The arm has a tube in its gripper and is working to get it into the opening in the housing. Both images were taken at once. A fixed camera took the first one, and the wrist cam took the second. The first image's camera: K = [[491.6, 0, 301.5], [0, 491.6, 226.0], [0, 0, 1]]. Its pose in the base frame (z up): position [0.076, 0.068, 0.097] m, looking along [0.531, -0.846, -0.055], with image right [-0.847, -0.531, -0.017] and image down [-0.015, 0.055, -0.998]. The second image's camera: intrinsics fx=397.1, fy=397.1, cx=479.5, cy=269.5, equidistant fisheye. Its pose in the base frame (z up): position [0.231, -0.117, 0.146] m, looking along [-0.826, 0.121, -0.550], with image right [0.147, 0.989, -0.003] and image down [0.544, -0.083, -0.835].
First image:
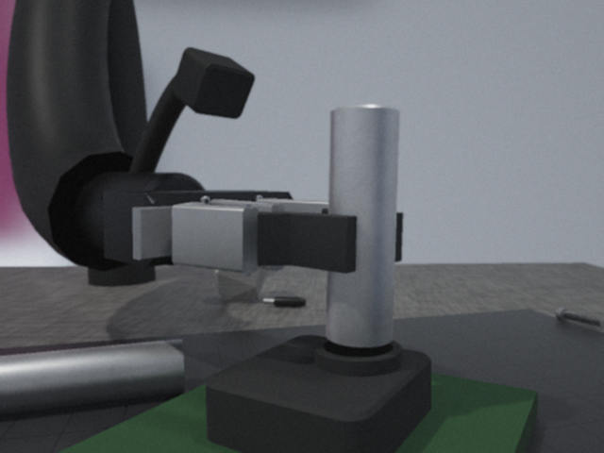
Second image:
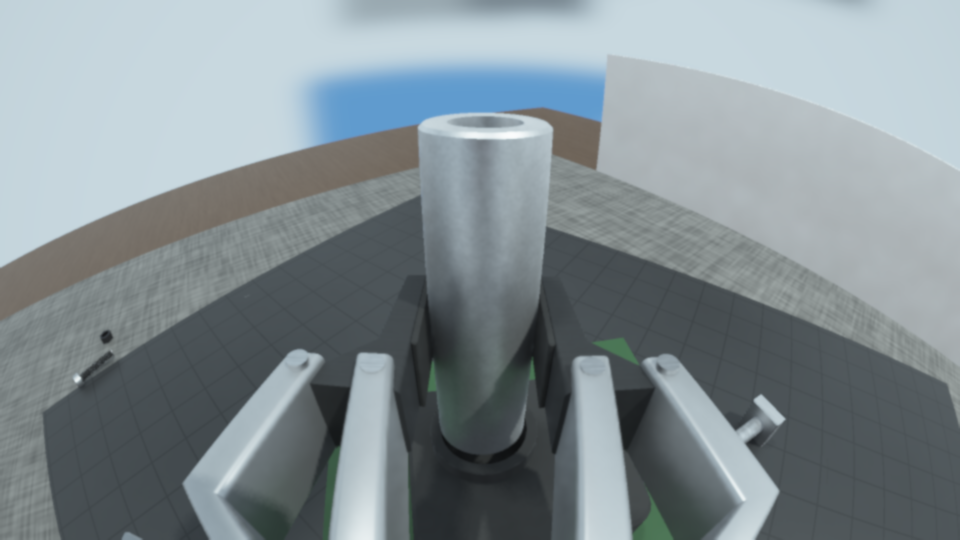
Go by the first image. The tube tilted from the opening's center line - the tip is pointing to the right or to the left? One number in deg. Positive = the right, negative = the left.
-2
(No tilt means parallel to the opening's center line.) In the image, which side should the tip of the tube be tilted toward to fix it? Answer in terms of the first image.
Right
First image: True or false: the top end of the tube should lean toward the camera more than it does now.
False
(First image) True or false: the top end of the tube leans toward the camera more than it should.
True
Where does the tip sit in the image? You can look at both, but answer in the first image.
(358, 336)
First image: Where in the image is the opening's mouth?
(357, 346)
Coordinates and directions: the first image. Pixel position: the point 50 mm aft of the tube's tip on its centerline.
(362, 210)
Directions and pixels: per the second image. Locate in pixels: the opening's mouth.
(483, 427)
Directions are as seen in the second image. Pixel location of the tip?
(481, 420)
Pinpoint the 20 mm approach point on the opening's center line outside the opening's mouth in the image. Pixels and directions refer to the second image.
(484, 388)
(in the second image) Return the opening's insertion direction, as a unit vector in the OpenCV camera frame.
[0.00, 0.84, 0.55]
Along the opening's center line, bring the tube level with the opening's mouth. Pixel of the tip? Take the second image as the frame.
(481, 427)
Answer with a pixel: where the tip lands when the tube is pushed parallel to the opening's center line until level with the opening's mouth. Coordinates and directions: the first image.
(359, 345)
